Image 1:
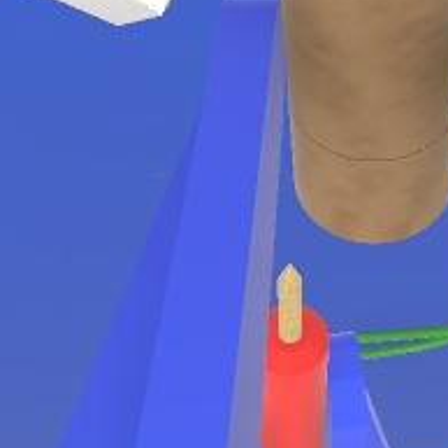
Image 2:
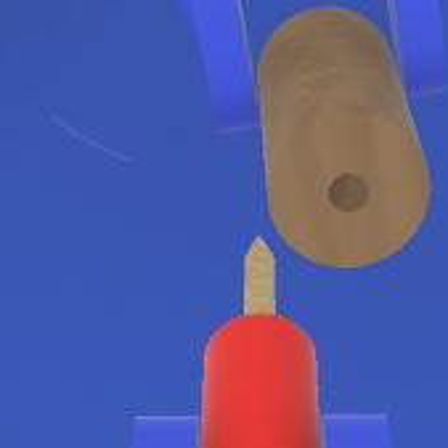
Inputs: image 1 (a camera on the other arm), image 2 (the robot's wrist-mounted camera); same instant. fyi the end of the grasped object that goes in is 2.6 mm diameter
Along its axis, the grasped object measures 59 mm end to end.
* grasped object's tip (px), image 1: [289, 265]
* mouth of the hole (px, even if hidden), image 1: [374, 174]
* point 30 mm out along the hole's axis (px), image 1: [373, 328]
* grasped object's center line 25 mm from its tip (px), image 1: [290, 358]
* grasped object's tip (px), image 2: [259, 238]
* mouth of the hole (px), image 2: [348, 192]
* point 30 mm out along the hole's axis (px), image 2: [377, 337]
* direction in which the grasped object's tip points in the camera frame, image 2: [0.02, -0.64, 0.77]
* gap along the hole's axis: 12.5 mm
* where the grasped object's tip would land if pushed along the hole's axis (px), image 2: [255, 184]
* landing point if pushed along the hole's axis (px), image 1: [284, 196]

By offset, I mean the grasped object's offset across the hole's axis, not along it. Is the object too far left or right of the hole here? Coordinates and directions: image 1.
left

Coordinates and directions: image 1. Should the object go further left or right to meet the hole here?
right

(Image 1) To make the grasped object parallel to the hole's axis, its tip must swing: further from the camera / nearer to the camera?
further

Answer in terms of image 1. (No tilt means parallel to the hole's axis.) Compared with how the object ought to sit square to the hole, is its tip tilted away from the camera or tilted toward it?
Toward it

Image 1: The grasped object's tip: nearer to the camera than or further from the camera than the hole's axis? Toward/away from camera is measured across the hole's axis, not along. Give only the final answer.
nearer

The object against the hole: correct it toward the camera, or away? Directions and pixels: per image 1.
away

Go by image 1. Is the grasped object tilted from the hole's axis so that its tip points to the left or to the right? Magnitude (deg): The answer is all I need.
2 degrees right

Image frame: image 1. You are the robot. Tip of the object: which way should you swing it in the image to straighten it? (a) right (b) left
b

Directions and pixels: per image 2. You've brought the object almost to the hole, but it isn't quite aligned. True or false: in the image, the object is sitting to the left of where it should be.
True

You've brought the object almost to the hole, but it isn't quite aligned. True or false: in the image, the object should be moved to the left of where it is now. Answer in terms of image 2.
False
